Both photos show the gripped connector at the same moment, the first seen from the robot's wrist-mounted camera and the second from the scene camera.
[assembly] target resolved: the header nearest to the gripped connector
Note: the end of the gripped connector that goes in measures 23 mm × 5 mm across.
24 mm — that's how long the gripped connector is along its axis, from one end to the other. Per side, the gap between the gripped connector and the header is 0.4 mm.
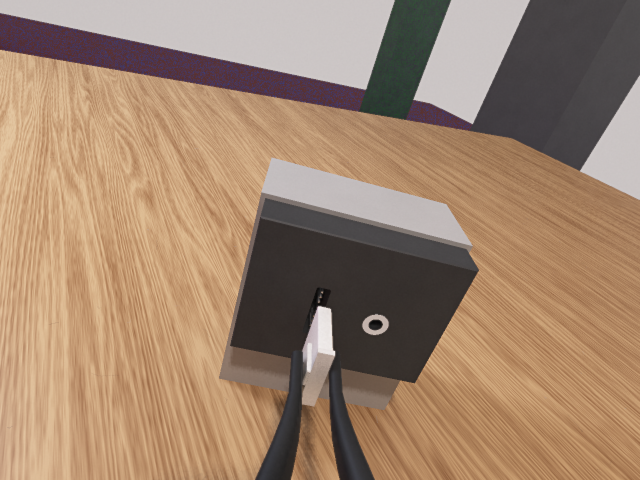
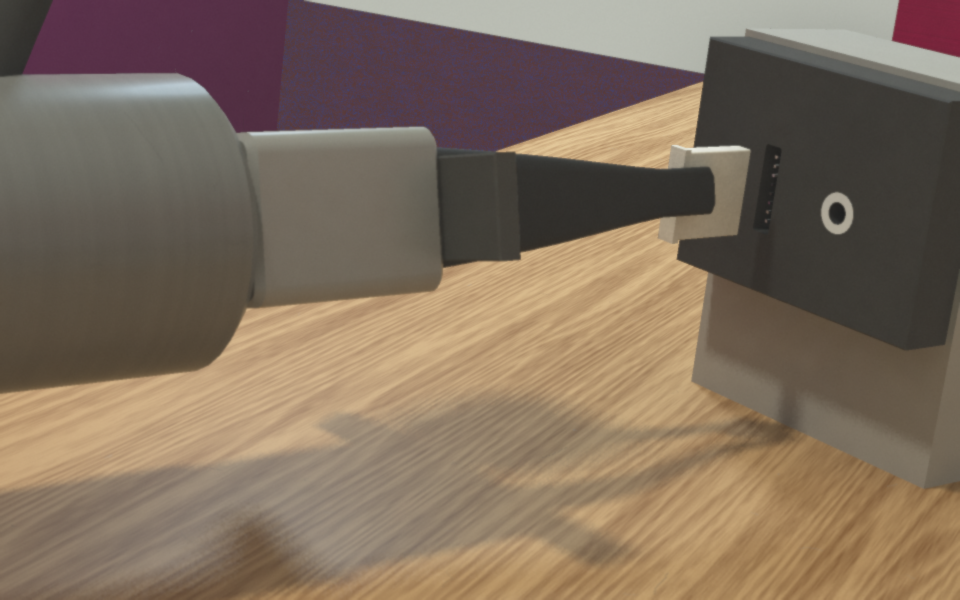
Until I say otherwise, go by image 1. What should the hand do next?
It's lined up and straight, so slide it straight in.

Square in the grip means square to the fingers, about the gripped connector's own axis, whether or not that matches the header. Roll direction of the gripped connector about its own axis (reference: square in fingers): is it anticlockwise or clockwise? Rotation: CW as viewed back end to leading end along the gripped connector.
clockwise
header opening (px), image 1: (316, 311)
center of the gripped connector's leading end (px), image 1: (316, 330)
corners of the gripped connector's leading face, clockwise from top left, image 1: (318, 305), (331, 308), (314, 353), (302, 350)
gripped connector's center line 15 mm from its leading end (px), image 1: (316, 360)
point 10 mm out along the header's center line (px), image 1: (316, 328)
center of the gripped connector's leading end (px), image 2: (737, 190)
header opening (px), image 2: (767, 189)
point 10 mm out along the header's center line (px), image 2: (740, 191)
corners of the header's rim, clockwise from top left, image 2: (766, 143), (782, 148), (767, 235), (752, 229)
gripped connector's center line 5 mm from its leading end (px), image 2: (724, 191)
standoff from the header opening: 11.1 mm
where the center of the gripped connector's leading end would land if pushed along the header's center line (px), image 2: (767, 188)
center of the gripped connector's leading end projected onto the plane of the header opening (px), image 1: (316, 311)
